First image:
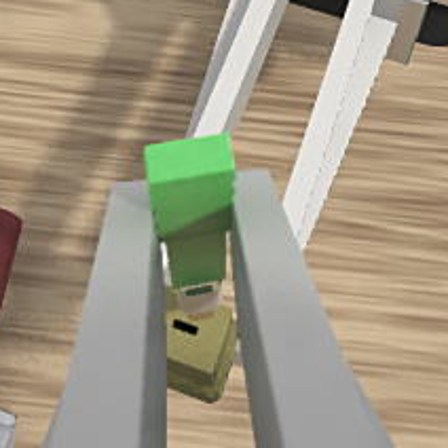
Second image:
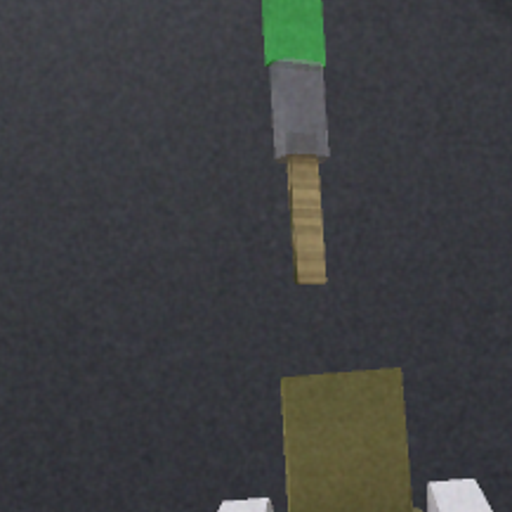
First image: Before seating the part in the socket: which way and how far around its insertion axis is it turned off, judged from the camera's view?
counterclockwise 29.3°

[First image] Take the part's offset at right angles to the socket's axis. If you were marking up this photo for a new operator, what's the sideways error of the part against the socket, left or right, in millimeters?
Right, 3 mm
